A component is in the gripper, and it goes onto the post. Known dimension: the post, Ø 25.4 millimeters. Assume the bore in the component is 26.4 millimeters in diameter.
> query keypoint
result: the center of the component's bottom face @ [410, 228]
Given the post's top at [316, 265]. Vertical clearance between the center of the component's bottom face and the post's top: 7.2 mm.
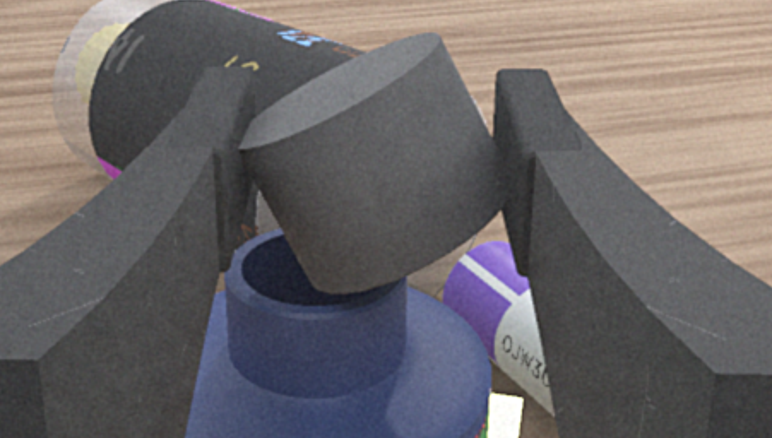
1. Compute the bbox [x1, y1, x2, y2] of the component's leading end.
[311, 169, 514, 294]

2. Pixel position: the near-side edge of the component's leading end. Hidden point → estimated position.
[409, 275]

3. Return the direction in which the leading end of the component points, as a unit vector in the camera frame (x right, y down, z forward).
[0.47, 0.87, 0.18]

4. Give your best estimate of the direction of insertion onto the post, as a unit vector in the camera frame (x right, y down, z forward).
[0.01, 0.94, 0.35]

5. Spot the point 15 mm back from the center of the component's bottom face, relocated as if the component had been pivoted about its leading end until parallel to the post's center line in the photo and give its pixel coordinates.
[413, 124]

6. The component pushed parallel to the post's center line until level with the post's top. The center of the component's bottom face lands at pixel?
[409, 275]

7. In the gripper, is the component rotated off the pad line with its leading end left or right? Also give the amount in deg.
27.7° right

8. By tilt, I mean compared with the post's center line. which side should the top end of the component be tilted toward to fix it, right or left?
right

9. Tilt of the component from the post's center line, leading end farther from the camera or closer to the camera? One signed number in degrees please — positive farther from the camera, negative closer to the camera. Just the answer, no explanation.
-7.8

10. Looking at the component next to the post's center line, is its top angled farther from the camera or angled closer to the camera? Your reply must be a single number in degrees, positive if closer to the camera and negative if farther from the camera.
-7.8

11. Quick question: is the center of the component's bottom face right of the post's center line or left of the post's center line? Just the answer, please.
right

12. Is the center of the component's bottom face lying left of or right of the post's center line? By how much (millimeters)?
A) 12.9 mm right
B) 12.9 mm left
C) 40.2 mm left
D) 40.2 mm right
A

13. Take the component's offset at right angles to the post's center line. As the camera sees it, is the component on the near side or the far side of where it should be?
the near side

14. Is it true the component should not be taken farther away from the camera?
No

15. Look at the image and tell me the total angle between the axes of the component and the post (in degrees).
28.6
